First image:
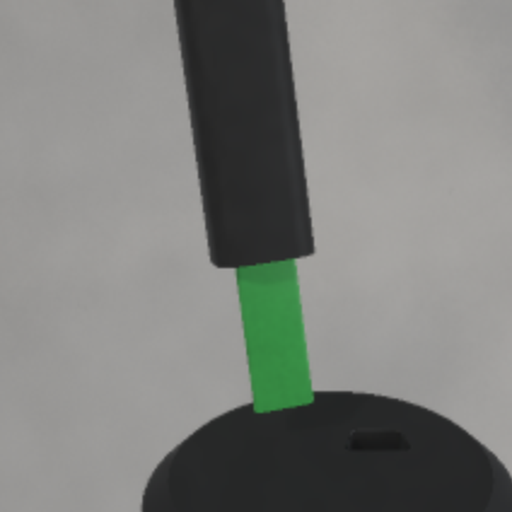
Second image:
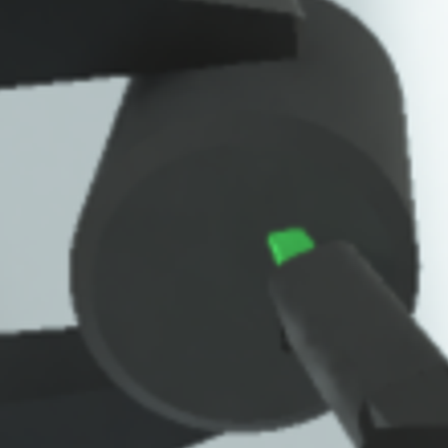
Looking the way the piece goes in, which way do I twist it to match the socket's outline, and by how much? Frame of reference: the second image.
Clockwise, 15°
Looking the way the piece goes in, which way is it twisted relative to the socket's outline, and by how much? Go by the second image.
Counterclockwise, 15°
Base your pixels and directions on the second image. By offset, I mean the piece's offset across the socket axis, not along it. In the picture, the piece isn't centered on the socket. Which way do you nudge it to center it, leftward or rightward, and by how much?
Rightward, 1.0 mm
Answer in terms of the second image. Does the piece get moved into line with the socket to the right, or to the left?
right
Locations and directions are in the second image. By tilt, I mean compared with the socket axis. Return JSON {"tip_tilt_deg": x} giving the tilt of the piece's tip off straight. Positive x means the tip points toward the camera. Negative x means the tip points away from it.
{"tip_tilt_deg": -8}
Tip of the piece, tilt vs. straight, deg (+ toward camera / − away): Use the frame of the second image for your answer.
-8°
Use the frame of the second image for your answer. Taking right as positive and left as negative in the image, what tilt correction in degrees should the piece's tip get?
12°
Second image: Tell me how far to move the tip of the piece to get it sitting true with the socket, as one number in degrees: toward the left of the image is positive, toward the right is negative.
-12°
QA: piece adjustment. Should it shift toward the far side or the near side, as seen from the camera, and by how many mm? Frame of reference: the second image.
Far side, 8.3 mm
